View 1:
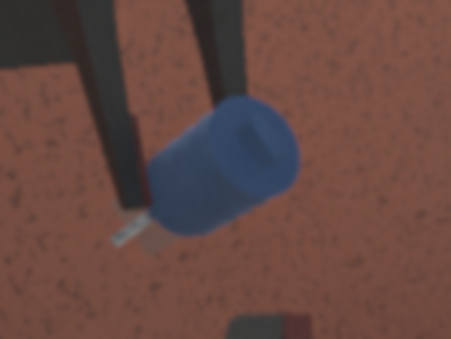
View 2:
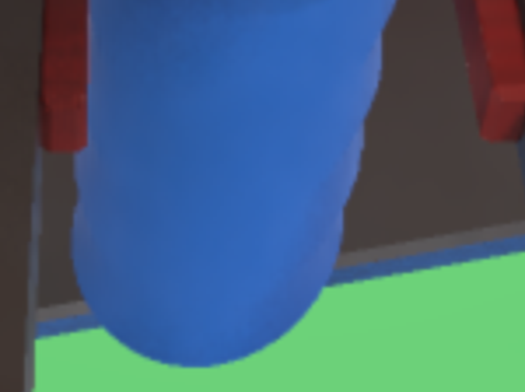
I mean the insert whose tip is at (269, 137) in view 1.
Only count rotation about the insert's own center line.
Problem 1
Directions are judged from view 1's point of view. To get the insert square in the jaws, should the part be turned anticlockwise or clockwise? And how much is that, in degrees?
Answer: Clockwise, 27.4°
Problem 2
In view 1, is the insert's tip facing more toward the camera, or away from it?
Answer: Toward
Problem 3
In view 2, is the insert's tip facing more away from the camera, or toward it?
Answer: Away
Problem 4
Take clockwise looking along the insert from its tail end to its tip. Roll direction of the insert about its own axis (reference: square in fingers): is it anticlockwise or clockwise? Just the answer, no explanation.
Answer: Clockwise
